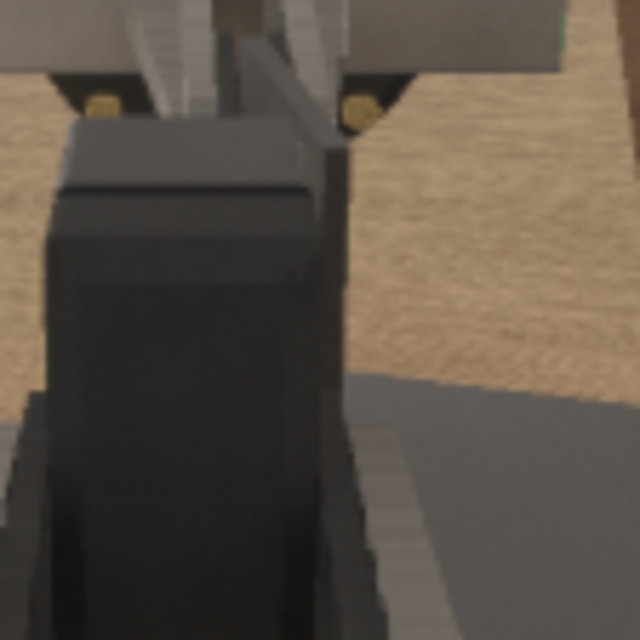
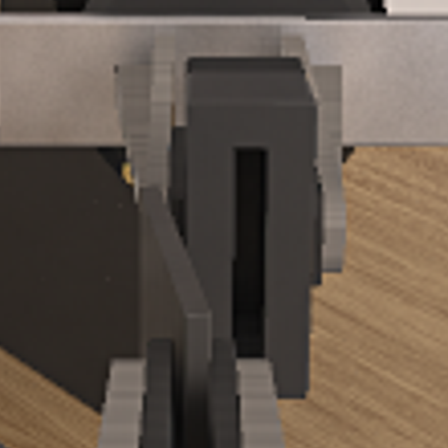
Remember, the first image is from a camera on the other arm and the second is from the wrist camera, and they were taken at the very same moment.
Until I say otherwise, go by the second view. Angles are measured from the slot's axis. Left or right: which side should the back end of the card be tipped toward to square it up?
Left

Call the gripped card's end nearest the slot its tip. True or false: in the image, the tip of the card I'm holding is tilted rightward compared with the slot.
False

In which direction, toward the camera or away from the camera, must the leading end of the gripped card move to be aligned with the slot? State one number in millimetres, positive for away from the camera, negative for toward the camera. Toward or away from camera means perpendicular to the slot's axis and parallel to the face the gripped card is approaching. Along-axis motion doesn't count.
0.6

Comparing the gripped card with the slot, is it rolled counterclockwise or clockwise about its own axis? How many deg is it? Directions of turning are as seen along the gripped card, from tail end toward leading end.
0°

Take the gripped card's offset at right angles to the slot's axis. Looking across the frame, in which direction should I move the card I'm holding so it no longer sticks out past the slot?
To the right.

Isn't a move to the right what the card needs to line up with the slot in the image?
Yes

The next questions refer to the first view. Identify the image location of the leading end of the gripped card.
(333, 303)

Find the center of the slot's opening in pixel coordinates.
(183, 374)

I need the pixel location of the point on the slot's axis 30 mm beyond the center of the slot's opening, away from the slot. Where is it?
(183, 221)

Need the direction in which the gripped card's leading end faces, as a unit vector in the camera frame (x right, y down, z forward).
[0.15, 0.33, -0.93]

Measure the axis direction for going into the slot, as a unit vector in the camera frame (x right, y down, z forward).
[0.00, 0.33, -0.94]

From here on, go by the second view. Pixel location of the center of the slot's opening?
(249, 257)

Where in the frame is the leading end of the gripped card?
(150, 294)

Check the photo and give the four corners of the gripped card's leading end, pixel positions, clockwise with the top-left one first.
(138, 186), (159, 185), (160, 396), (141, 397)

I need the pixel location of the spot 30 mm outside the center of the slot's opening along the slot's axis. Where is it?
(263, 380)

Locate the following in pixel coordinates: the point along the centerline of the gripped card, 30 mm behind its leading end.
(193, 437)

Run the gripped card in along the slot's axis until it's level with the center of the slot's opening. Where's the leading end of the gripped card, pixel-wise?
(153, 254)

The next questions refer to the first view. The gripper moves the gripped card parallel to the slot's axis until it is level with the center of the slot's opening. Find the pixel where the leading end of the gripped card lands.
(346, 369)
